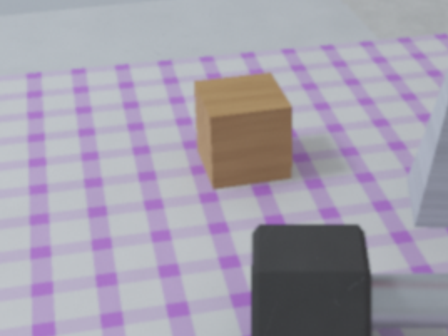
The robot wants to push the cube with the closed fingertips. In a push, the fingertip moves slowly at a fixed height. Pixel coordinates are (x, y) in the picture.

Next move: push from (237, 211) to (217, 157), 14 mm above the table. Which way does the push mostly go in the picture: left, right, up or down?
up

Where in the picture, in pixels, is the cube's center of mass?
(242, 129)

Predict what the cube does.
It slides, and turns clockwise by about 35° (seen from above).
